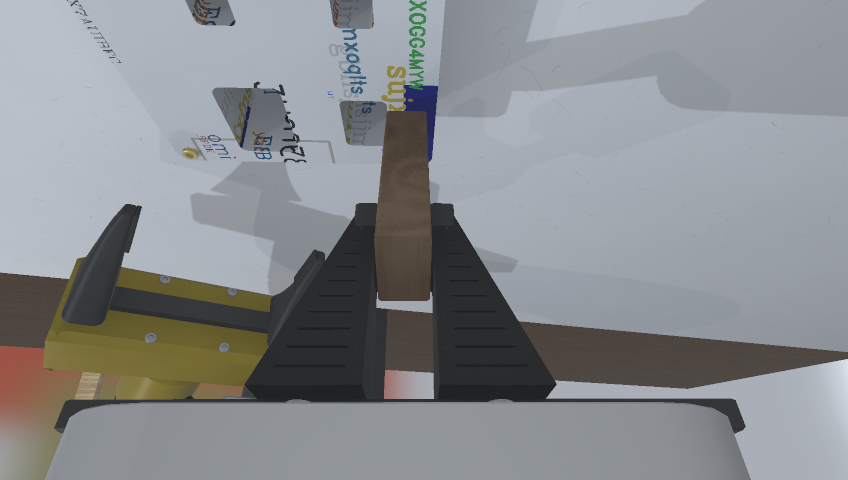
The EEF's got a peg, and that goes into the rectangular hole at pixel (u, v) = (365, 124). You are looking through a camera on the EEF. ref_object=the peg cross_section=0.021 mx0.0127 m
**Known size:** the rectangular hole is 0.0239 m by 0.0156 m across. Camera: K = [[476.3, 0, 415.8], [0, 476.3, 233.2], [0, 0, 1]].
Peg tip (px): (406, 140)
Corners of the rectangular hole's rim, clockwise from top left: (338, 100), (386, 101), (389, 146), (346, 145)
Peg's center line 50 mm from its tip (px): (404, 239)
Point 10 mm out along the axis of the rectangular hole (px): (363, 148)
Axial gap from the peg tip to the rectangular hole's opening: 9.7 mm
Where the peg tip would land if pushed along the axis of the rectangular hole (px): (407, 117)
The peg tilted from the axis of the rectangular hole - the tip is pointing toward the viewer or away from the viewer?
Away
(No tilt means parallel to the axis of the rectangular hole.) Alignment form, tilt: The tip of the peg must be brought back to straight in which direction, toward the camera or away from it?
The tip must be brought back 24° toward the camera.
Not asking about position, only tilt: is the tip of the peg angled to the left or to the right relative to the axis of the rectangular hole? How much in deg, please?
Right, 1°
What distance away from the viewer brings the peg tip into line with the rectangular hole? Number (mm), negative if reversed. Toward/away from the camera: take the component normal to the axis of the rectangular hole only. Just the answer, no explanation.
5.5
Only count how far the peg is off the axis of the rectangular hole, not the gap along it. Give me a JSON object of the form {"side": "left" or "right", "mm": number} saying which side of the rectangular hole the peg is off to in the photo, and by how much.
{"side": "right", "mm": 14.1}
